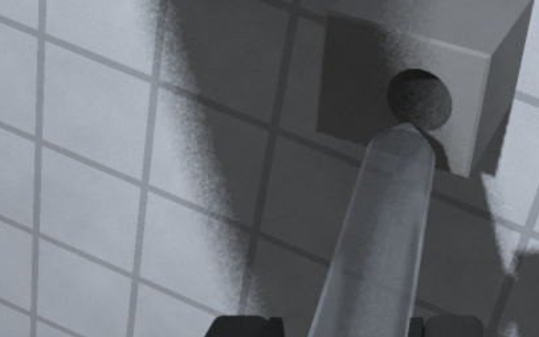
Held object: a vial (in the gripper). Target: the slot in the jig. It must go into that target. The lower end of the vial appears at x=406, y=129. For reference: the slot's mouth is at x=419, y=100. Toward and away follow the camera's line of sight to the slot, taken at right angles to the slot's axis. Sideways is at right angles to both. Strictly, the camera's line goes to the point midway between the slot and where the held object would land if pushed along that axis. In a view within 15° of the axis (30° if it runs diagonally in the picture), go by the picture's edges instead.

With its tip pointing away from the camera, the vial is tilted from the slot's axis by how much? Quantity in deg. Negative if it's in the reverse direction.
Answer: 9

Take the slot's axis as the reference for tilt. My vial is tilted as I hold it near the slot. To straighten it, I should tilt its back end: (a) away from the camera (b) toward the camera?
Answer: a

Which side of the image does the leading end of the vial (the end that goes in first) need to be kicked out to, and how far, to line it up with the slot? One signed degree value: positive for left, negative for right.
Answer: -12°

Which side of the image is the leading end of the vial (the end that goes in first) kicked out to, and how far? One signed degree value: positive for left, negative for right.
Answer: 12°

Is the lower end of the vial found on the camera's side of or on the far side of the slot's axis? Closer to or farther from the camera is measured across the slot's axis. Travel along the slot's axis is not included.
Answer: far side

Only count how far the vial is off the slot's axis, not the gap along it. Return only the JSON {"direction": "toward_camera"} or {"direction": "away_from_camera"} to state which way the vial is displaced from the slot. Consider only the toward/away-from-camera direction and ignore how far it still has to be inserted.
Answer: {"direction": "away_from_camera"}

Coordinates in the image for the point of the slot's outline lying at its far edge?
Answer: x=401, y=122

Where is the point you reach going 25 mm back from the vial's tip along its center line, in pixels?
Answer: x=394, y=186

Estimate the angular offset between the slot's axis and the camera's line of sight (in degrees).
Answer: 33

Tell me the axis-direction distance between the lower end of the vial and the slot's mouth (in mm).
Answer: 1.6

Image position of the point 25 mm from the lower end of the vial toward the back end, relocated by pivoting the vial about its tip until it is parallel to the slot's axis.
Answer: x=363, y=184

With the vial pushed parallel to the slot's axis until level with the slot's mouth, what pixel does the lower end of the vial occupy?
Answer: x=409, y=126

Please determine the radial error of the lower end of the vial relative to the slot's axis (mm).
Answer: 7.9

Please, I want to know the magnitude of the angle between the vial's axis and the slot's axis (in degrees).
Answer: 15
